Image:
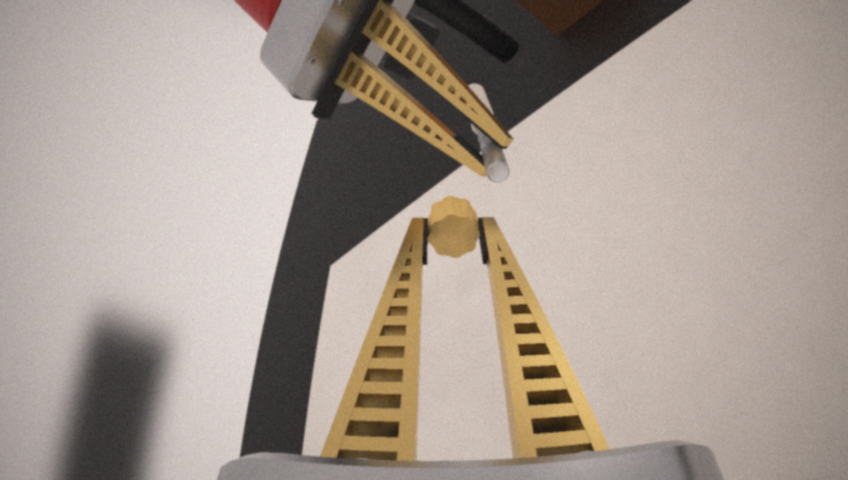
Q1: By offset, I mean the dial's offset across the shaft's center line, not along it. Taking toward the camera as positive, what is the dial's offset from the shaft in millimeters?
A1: -9.8 mm
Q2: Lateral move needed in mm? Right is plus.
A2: 19.6 mm
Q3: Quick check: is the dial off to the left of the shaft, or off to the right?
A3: It's off to the left.
